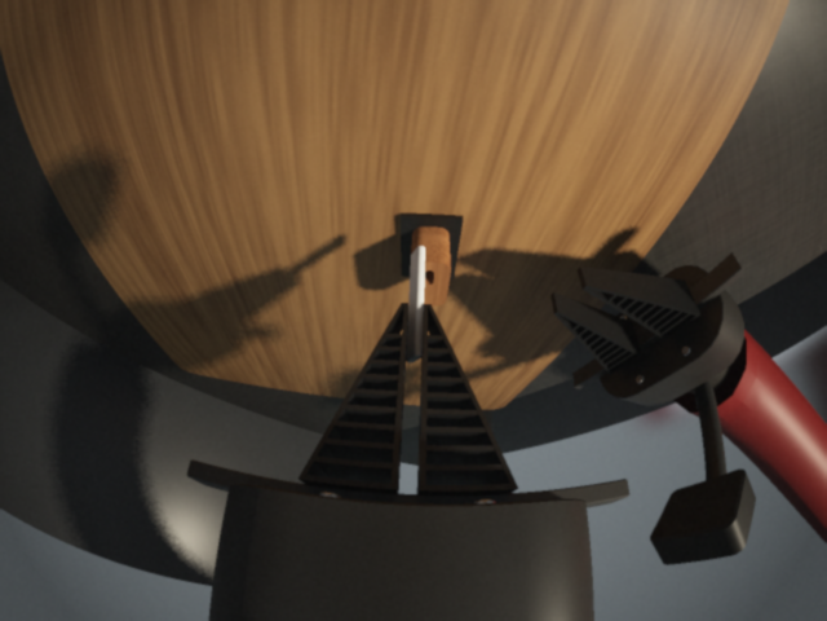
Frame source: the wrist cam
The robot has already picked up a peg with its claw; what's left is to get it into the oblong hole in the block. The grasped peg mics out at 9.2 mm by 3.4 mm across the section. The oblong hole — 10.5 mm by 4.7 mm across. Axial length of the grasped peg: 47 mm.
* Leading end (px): (418, 251)
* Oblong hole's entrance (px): (429, 277)
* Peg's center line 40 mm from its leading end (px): (414, 340)
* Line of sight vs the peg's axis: 54 degrees
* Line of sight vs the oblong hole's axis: 48 degrees
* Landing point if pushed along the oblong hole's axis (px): (418, 242)
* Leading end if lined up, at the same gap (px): (429, 286)

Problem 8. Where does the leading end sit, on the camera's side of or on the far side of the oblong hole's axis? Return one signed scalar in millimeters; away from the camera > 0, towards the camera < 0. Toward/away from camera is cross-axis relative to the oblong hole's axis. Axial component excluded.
-22.9

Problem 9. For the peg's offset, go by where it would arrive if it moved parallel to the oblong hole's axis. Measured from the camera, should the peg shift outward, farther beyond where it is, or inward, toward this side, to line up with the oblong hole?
Outward

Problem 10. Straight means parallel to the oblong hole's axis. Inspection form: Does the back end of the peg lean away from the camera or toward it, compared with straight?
The back end leans 10° away from the camera.

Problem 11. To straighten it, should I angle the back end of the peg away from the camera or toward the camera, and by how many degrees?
Toward the camera, 10 degrees

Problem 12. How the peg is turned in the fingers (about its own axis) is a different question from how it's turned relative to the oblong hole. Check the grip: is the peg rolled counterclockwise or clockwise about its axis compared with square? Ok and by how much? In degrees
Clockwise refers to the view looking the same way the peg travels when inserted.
Clockwise, 24 degrees

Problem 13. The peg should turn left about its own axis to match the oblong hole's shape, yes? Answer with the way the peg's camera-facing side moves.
Yes

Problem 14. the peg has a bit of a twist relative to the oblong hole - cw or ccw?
cw
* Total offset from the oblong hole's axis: 23.5 mm
